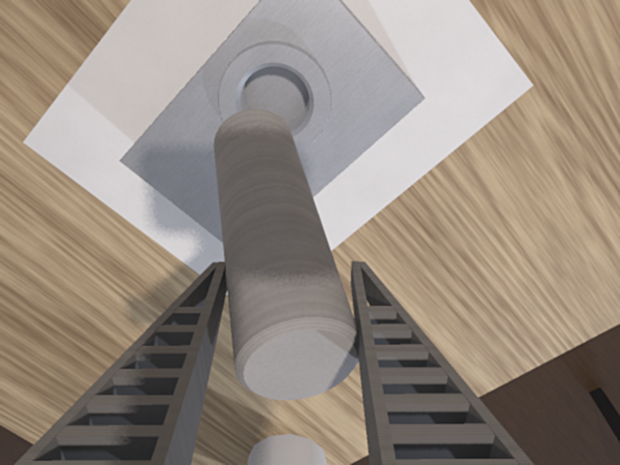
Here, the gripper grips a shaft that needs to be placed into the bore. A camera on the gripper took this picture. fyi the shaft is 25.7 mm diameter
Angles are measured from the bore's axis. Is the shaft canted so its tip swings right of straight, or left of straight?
Left
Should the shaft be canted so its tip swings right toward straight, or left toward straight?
Right
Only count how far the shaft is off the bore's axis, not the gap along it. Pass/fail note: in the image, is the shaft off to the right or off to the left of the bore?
Off to the left
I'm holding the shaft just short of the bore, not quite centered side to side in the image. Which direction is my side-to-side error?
Leftward.
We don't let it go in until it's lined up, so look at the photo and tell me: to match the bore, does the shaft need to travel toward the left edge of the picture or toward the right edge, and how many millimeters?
Toward the right edge, 4.0 mm
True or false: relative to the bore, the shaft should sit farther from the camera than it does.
False
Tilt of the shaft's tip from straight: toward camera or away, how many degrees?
Toward, 6.6°
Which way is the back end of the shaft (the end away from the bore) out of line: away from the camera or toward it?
Away from the camera
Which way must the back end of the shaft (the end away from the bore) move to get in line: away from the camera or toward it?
Toward it
